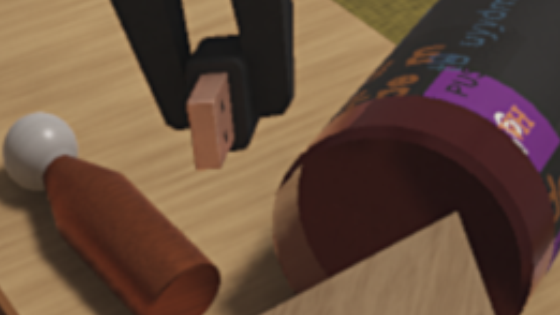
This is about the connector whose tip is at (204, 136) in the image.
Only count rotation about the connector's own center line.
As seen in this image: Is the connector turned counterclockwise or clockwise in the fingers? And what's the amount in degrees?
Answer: Clockwise, 6 degrees
